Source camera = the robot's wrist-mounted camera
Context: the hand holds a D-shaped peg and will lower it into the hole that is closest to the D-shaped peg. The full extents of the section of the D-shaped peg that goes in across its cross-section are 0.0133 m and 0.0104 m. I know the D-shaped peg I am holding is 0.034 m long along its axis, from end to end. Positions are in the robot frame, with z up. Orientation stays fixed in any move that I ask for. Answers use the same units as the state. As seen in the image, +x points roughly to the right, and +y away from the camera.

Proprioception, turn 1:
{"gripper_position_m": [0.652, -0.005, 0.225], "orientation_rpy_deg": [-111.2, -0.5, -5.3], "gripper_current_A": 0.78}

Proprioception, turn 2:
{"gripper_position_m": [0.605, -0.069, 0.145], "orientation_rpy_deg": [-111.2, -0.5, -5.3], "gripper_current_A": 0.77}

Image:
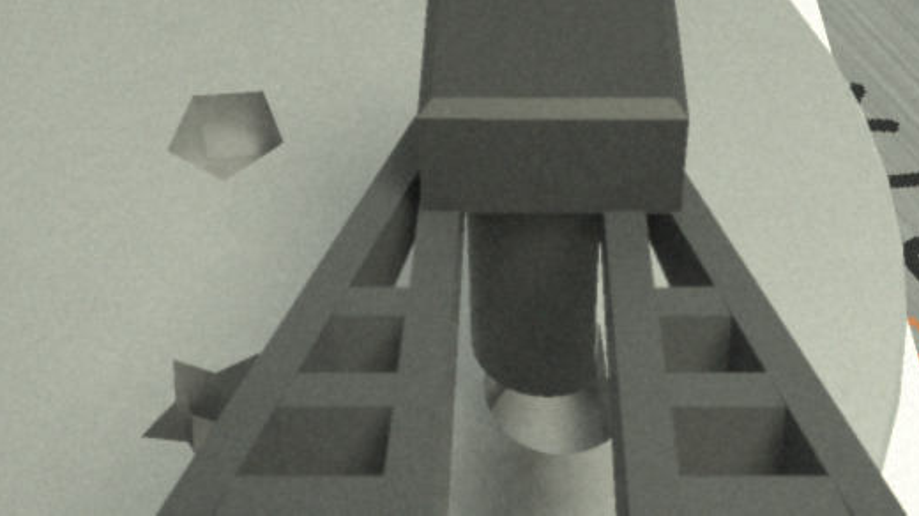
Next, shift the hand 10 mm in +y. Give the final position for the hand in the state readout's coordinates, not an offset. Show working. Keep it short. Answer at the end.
Now at [0.605, -0.069, 0.145]
Move by [0.000, 0.010, 0.000]
x: 0.605 + 0.000 = 0.605
y: -0.069 + 0.010 = -0.059
z: 0.145 + 0.000 = 0.145
Answer: [0.605, -0.059, 0.145]
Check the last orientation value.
[-111.2, -0.5, -5.3]
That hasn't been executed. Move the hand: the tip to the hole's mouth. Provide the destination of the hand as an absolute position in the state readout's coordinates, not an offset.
[0.607, -0.068, 0.134]
